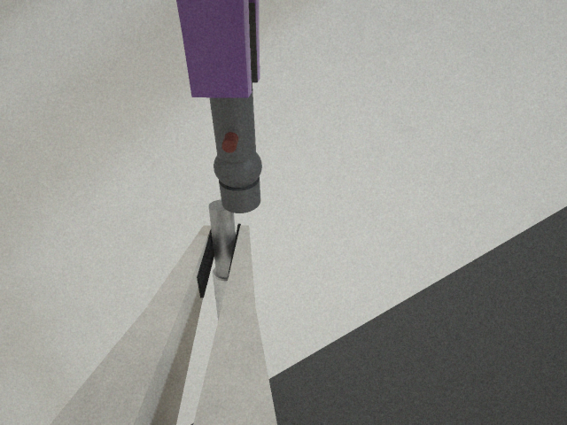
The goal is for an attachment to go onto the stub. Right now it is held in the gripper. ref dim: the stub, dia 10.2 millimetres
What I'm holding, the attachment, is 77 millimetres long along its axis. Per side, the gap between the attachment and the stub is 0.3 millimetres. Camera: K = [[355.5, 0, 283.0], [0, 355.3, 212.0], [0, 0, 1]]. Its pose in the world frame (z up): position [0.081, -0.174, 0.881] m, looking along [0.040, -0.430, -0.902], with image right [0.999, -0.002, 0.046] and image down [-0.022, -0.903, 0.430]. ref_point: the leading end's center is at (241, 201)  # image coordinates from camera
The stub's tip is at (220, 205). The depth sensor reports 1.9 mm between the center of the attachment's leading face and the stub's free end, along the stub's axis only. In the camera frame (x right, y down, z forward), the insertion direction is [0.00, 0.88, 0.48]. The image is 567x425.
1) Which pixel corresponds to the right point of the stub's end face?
(233, 204)
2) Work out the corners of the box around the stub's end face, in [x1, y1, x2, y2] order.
[208, 199, 233, 210]
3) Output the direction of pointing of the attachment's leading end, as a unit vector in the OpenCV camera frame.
[0.00, 0.77, 0.64]
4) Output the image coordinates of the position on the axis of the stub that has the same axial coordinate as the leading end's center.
(220, 201)
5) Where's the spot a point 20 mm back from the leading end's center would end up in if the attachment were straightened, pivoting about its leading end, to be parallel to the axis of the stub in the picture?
(238, 155)
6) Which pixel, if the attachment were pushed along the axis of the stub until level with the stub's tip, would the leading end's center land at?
(241, 205)
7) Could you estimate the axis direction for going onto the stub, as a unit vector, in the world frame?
[0.00, -1.00, -0.06]
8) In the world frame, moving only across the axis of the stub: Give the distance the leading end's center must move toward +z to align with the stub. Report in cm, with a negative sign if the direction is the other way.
-0.09
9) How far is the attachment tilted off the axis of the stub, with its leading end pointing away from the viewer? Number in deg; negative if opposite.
11
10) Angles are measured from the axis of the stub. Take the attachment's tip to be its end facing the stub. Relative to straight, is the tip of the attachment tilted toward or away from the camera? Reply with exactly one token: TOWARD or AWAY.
AWAY
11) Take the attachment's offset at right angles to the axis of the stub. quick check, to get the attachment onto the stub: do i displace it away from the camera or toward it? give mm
away from the camera, 1.9 mm
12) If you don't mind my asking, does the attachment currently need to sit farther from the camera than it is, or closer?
farther
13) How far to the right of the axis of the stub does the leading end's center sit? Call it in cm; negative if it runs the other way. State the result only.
0.84
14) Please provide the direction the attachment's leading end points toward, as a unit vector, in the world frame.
[0.01, -0.97, -0.24]
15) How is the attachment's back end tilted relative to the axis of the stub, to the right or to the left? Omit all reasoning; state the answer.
left
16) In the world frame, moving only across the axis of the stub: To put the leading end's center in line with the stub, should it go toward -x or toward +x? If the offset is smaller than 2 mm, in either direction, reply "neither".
-x
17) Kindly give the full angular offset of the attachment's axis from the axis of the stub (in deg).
11
